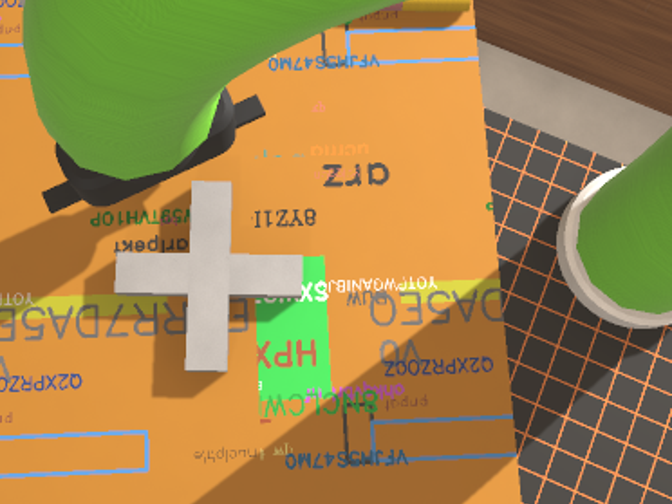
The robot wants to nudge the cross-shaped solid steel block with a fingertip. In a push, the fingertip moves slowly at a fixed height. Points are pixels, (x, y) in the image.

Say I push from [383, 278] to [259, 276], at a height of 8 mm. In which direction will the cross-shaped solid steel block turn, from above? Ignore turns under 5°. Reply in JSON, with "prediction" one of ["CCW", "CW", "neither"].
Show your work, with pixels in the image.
In the image, it goes mostly left.
The center of mass is at [209, 275].
The push's line passes through the center of mass.
Pushing left, through the center of mass, slides it with almost no turn.
Answer: {"prediction": "neither"}
